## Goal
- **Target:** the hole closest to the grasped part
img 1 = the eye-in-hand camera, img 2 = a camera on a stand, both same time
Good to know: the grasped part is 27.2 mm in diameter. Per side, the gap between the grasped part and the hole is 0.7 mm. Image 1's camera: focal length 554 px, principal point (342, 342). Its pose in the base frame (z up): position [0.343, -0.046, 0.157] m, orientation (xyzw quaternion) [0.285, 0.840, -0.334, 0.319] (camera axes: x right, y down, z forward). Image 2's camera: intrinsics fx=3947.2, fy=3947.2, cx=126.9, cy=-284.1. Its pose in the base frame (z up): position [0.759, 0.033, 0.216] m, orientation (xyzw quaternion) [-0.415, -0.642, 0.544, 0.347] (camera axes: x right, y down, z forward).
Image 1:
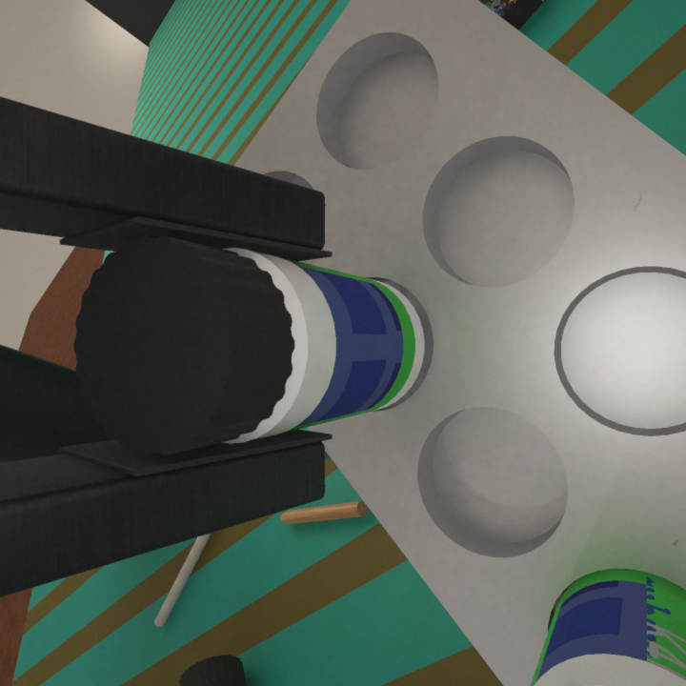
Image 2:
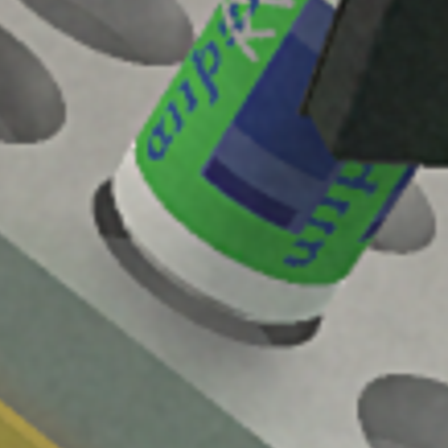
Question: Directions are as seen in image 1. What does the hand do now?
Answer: It's lined up and straight, so guide it straight in.
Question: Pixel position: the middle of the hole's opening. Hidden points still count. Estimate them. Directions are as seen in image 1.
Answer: (369, 344)
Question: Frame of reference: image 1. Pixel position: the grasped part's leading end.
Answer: (366, 345)
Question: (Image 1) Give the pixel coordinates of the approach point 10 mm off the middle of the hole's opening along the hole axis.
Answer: (347, 344)
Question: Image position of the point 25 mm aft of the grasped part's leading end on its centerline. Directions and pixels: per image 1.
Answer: (302, 345)
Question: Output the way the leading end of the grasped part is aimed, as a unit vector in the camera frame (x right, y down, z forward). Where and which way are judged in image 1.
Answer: [0.48, 0.00, 0.88]
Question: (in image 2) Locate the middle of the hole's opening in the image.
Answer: (207, 258)
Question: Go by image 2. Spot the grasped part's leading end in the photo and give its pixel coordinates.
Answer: (213, 250)
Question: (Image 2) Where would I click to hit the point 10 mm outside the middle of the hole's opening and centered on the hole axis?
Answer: (252, 188)
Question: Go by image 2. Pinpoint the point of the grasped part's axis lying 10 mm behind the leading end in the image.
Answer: (258, 180)
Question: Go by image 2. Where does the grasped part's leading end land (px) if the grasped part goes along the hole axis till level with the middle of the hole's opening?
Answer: (208, 260)
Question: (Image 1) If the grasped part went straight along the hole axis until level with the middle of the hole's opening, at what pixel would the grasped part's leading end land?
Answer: (369, 345)
